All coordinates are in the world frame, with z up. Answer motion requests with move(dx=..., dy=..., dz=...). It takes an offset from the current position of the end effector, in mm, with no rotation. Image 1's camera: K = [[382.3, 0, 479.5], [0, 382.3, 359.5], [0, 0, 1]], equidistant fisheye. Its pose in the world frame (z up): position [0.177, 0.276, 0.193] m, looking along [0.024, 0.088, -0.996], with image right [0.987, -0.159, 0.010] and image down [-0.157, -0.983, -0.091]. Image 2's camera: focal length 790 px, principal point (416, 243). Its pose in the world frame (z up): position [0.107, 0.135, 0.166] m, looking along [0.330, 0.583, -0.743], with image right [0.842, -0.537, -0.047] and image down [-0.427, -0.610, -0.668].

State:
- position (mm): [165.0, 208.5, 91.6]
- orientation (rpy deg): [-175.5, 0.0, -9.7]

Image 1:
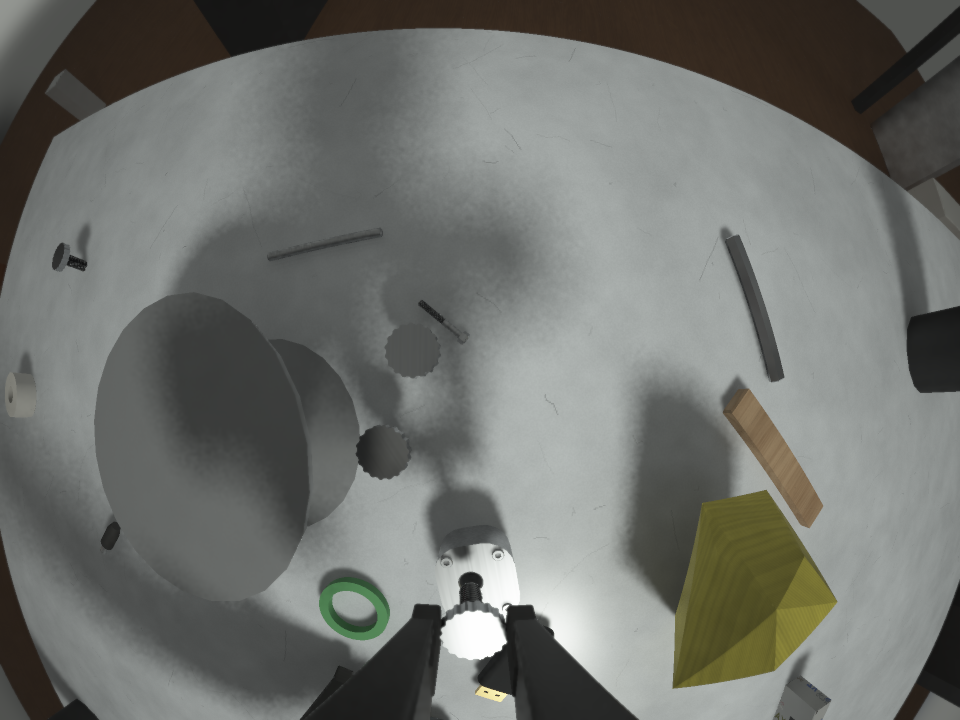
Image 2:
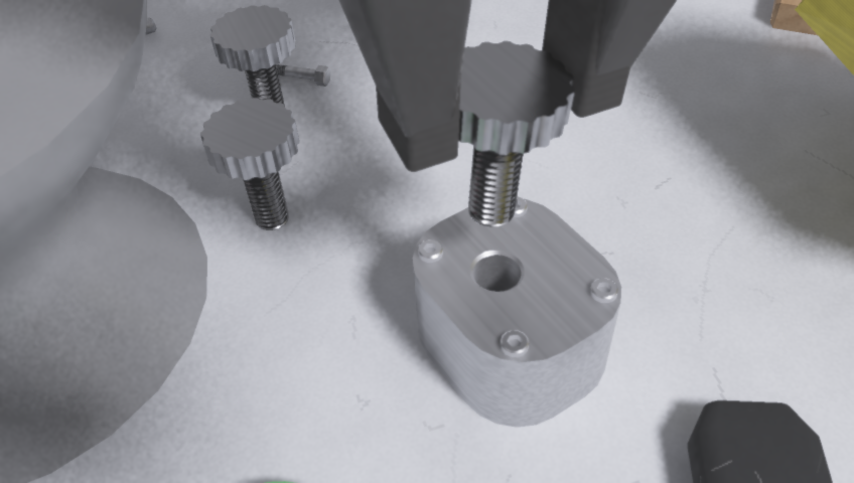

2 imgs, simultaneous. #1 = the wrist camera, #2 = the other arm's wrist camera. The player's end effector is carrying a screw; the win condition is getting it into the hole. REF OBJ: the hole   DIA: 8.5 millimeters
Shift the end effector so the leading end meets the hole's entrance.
move(dx=-0.5, dy=-2.9, dz=-12.4)
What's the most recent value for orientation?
[-175.5, 0.0, -9.7]
